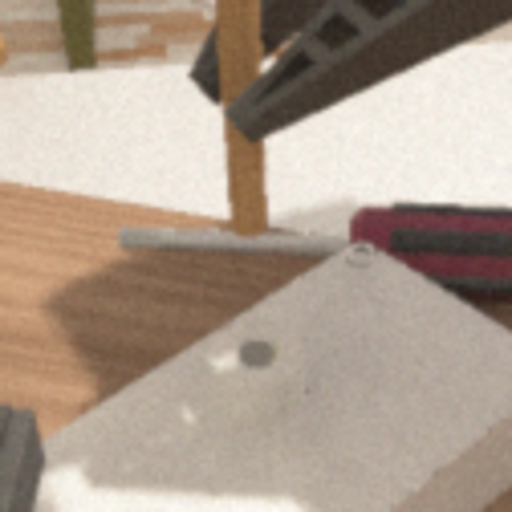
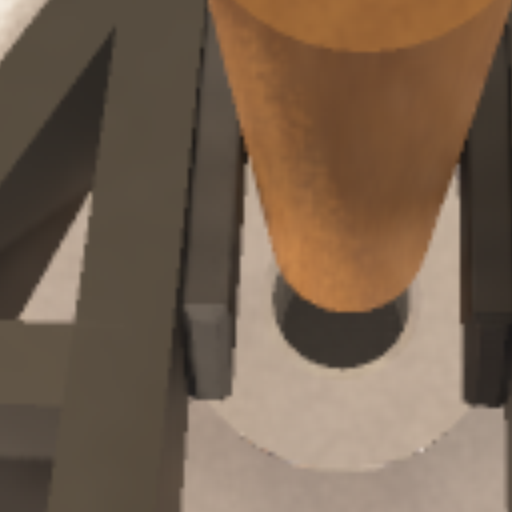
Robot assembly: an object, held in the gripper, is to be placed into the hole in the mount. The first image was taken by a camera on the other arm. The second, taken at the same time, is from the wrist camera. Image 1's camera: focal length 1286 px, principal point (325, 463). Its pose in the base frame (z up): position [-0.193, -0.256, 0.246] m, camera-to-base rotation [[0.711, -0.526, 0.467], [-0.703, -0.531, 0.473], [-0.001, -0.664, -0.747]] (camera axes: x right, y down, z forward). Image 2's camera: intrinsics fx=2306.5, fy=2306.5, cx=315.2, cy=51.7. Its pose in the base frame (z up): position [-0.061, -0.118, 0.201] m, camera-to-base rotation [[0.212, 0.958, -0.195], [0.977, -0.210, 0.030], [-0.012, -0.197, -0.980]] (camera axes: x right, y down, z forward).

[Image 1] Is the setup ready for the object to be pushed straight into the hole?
Yes. It's lined up and straight, so slide it straight in.
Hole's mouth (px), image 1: (257, 351)
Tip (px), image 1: (249, 225)
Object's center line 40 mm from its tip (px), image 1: (238, 19)
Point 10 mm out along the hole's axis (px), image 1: (255, 313)
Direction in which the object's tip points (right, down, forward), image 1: [0.00, 0.67, 0.75]
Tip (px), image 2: (349, 233)
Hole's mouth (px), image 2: (341, 298)
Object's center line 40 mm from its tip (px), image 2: (356, 55)
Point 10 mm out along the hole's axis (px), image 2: (341, 280)
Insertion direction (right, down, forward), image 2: [0.01, 0.20, 0.98]
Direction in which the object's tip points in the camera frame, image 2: [0.01, 0.19, 0.98]
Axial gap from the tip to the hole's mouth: 30.7 mm
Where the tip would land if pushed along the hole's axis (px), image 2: (348, 298)
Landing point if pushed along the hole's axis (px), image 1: (256, 350)
